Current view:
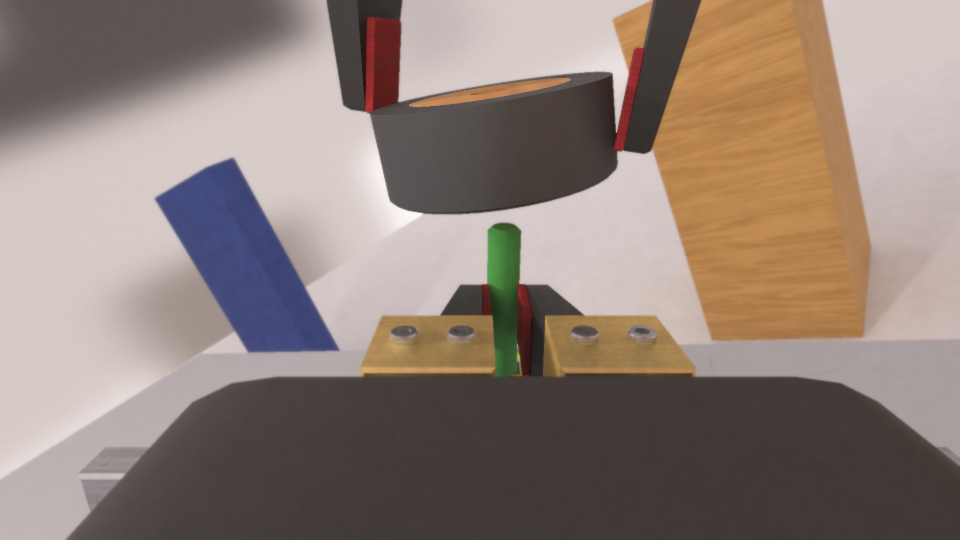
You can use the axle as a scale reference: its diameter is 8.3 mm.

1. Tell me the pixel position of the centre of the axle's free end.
(504, 226)
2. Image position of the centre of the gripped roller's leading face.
(501, 179)
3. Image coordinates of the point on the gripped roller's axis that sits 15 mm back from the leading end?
(492, 114)
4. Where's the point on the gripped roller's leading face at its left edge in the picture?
(391, 195)
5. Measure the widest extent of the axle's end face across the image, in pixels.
24
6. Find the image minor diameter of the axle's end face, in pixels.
8
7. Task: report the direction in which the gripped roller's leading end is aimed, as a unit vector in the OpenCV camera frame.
[0.15, 0.91, 0.38]
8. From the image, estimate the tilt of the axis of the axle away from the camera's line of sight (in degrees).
71
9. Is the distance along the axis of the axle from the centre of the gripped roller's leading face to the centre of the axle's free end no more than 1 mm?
no
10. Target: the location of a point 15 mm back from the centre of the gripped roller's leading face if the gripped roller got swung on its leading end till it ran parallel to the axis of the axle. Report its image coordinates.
(502, 114)
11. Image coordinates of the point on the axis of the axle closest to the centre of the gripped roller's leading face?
(505, 180)
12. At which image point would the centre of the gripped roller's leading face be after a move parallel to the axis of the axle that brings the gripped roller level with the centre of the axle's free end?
(500, 225)
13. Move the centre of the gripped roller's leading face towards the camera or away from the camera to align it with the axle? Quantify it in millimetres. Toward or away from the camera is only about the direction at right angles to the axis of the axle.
1 mm towards
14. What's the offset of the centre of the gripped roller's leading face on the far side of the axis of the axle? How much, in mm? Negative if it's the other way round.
1
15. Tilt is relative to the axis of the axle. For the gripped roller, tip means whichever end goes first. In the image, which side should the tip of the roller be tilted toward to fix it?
Left
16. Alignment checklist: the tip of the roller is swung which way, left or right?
right
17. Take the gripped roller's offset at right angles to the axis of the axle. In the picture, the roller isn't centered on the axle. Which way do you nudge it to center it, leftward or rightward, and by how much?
Rightward, 1 mm
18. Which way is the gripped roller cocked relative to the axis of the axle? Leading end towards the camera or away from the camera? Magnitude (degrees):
1° towards
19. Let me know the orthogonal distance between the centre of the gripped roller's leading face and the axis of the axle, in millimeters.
1
